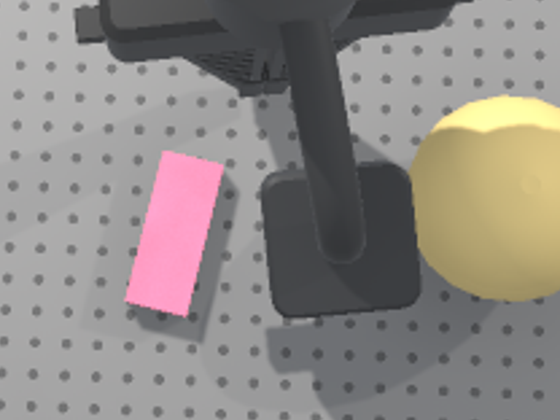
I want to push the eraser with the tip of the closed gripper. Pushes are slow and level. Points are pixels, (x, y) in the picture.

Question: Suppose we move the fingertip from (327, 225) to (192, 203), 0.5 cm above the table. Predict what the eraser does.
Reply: It slides, and turns counterclockwise by about 30° (seen from above).
